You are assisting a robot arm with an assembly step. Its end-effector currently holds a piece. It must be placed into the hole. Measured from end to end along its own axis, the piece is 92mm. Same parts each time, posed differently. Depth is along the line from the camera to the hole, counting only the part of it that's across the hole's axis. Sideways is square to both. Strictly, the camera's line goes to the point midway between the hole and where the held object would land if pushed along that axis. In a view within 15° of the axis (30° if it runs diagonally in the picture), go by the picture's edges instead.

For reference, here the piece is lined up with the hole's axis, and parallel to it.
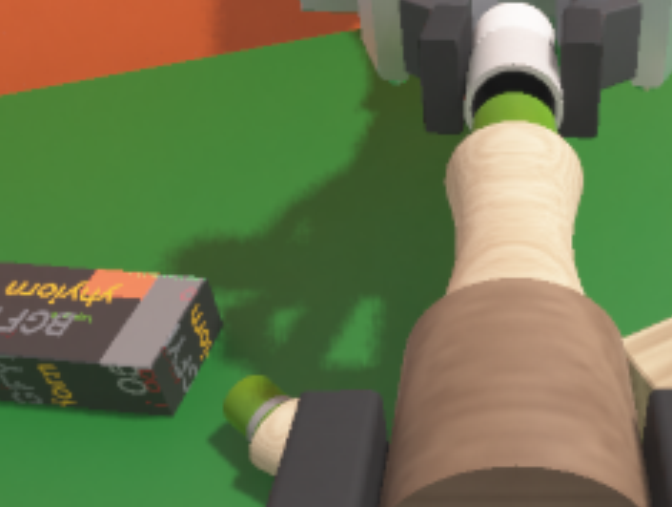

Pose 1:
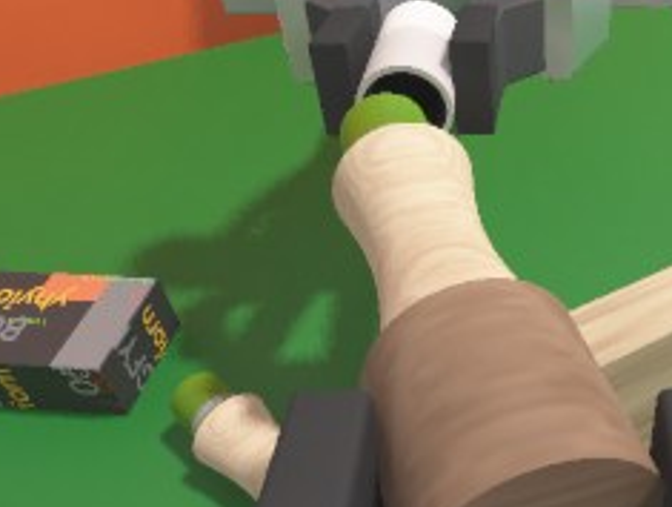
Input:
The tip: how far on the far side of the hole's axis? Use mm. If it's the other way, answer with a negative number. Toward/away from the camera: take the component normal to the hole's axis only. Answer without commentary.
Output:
-2.1
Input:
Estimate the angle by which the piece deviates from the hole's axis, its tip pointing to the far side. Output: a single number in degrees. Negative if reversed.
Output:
6
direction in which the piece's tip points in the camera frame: [-0.31, -0.54, 0.78]

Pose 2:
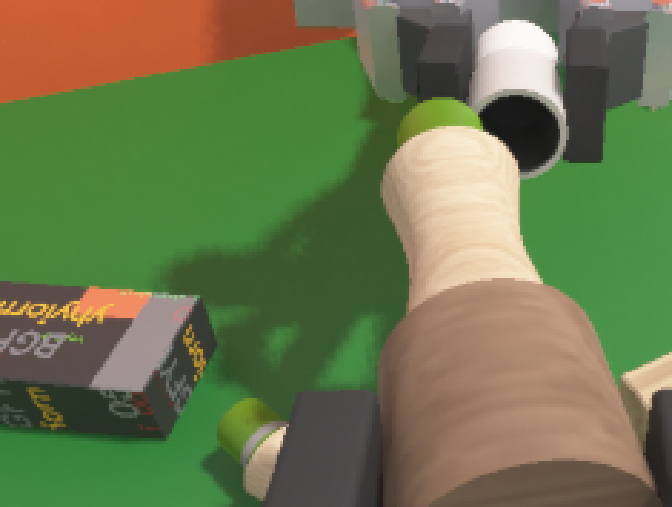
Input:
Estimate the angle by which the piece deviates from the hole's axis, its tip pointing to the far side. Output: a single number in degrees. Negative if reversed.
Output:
1
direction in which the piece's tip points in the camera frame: [-0.18, -0.53, 0.83]

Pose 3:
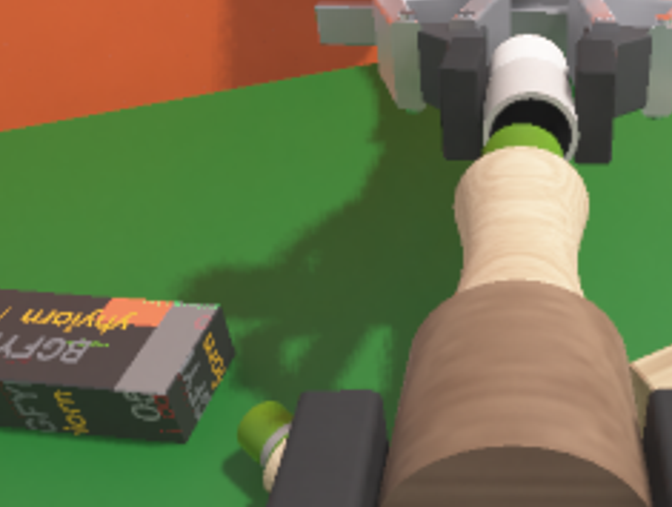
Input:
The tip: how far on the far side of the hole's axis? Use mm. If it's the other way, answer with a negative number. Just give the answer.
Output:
0.3
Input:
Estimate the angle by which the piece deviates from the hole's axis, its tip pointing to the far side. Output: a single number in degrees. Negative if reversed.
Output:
2
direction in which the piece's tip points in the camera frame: [0.01, -0.47, 0.88]

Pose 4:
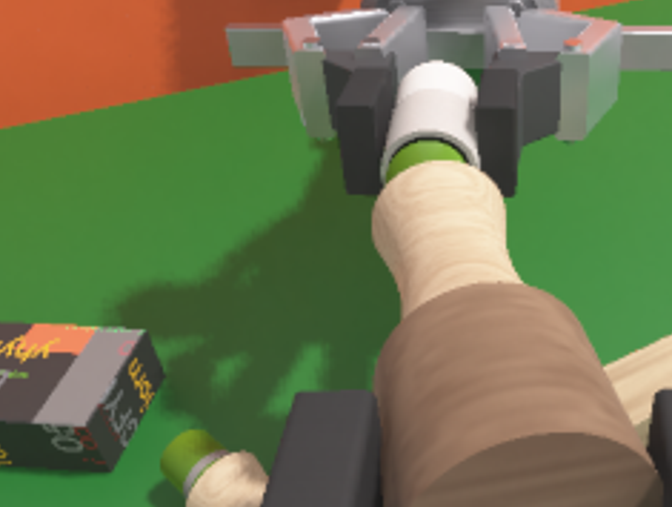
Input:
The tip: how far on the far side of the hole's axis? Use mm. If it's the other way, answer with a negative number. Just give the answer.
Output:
-2.4
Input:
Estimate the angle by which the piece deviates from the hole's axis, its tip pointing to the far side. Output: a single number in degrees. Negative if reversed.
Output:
7
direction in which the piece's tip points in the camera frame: [-0.22, -0.43, 0.88]

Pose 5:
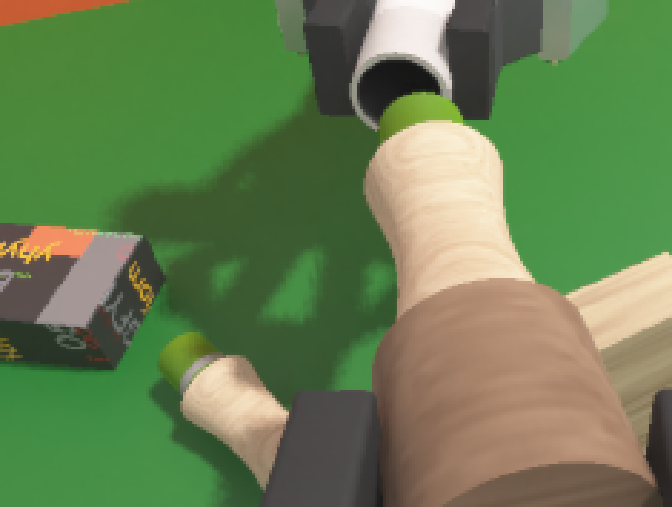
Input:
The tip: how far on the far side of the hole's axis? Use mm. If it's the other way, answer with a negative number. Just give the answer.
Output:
-1.5
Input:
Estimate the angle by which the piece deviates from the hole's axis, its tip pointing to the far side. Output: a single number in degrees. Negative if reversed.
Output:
8
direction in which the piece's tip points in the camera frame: [-0.22, -0.55, 0.81]

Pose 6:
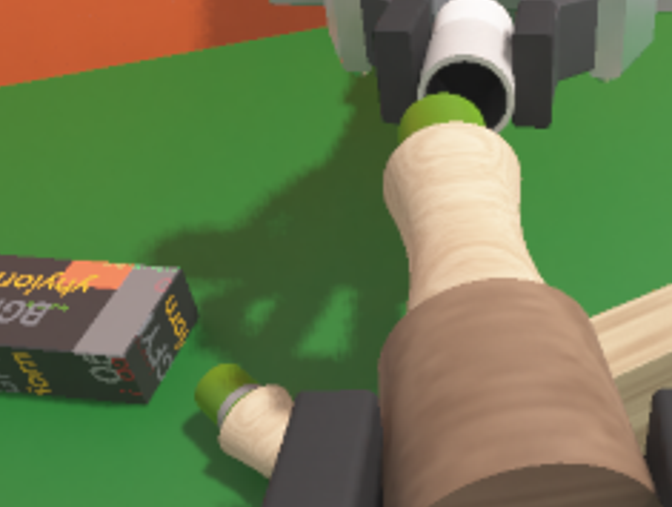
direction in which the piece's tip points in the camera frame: [-0.18, -0.55, 0.82]

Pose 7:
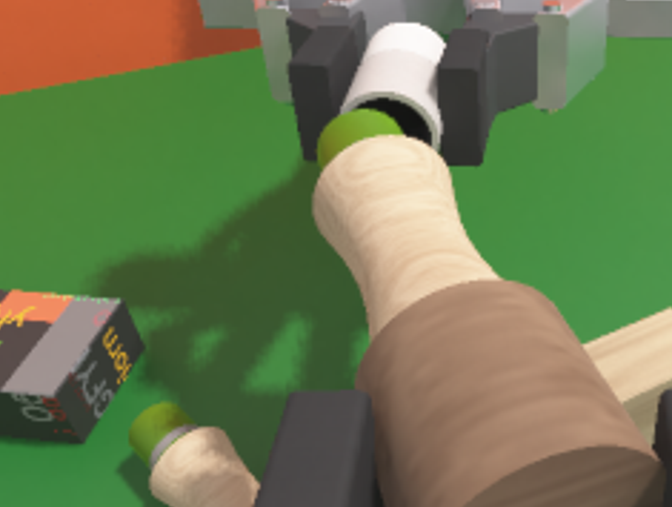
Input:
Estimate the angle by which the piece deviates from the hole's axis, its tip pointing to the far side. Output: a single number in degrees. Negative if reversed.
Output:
8
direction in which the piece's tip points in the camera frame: [-0.37, -0.50, 0.78]
